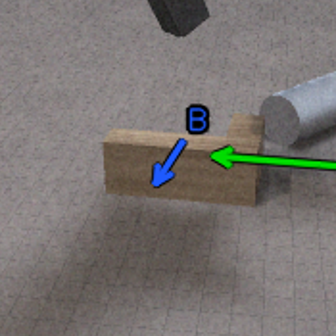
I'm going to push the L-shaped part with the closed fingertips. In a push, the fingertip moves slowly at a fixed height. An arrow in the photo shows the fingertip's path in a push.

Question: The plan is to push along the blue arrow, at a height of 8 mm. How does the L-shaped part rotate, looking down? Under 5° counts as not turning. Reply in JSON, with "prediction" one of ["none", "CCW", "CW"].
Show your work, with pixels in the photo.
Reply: The push goes from (182, 141) to (156, 183).
In the photo, it goes mostly down.
The center of mass is at (200, 162). Projected to the push's height, it's at (200, 175).
The push's line passes left of the center of mass.
Pushing down, left of the center of mass, turns it counterclockwise.
Answer: {"prediction": "CCW"}
